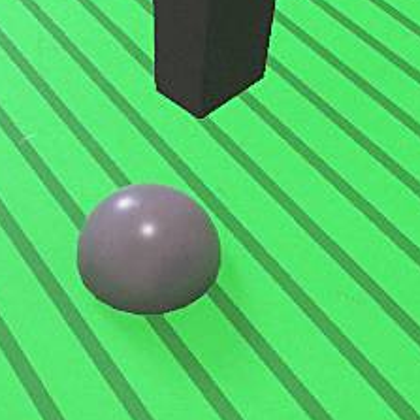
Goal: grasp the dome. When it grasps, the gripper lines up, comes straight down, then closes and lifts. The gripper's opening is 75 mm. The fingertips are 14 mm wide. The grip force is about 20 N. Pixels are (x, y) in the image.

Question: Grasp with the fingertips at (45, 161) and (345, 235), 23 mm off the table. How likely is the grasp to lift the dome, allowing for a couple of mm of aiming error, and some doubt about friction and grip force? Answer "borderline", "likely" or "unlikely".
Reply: unlikely
